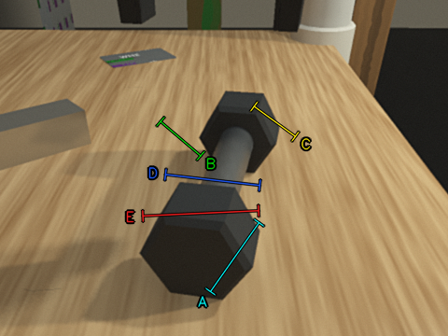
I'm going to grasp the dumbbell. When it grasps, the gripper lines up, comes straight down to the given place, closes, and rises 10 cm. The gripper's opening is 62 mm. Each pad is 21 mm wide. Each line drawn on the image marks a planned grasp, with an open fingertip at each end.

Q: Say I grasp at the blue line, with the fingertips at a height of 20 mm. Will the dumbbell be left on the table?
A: No
